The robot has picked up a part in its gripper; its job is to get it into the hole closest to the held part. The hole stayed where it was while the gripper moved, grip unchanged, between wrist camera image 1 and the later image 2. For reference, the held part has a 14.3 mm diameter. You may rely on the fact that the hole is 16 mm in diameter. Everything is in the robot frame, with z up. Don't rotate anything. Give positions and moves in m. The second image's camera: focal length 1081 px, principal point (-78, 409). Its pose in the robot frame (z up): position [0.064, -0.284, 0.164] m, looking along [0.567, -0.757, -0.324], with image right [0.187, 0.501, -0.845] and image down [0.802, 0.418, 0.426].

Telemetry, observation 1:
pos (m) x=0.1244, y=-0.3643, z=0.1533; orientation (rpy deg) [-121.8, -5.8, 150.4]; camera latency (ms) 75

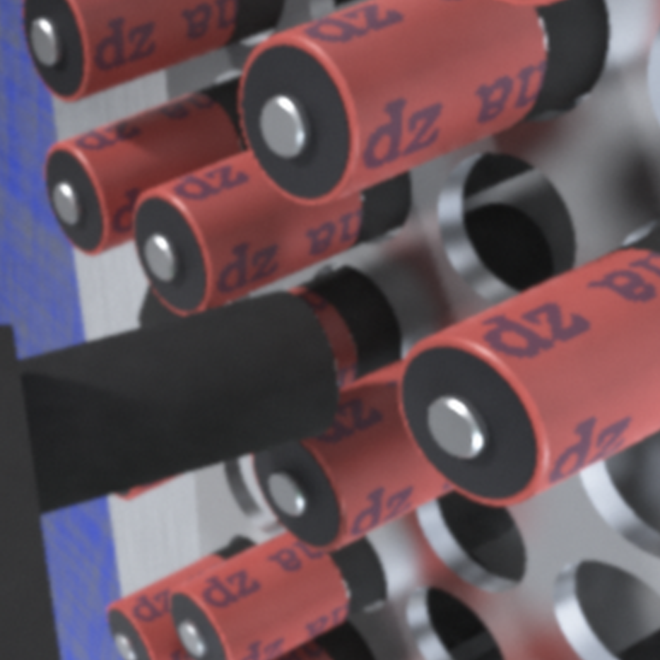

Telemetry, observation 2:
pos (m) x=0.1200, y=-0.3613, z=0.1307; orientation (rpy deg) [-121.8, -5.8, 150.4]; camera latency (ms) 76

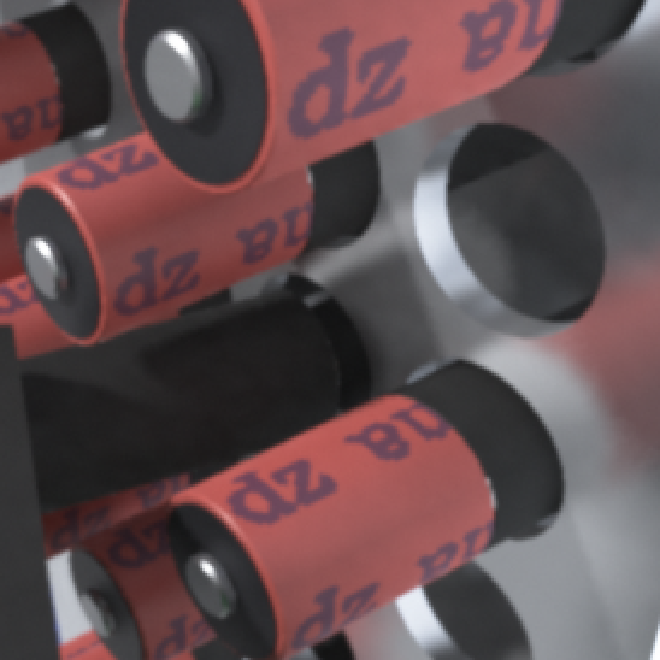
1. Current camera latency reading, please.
76 ms

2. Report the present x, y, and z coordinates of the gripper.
x=0.1200, y=-0.3613, z=0.1307
